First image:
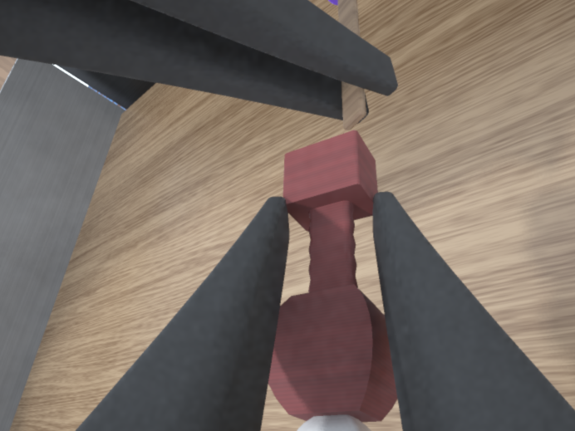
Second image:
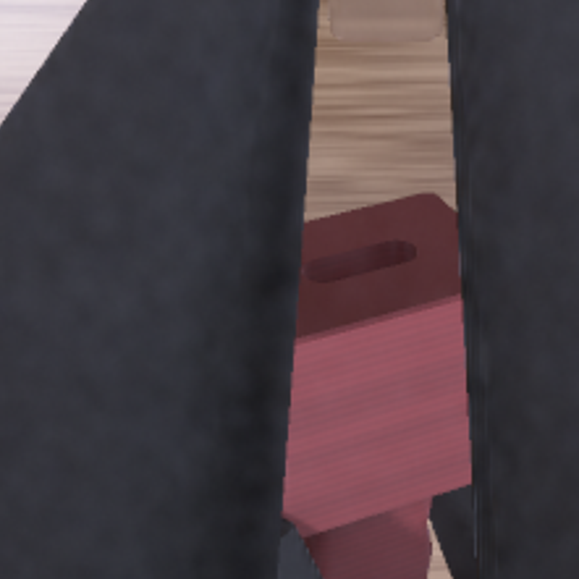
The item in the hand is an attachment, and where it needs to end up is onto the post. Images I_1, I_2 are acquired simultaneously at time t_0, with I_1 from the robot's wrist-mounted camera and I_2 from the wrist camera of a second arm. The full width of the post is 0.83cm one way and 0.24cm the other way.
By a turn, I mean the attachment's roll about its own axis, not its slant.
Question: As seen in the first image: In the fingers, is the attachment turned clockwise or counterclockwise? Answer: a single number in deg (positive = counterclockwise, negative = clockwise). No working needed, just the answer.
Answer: +23
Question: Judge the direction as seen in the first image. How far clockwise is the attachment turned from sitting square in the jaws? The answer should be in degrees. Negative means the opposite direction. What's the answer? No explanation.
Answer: -23
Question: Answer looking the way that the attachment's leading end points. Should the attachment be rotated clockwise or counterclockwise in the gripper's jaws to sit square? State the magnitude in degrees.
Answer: clockwise, 23°
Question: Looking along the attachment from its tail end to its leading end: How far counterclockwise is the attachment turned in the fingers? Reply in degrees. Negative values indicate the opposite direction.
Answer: +23
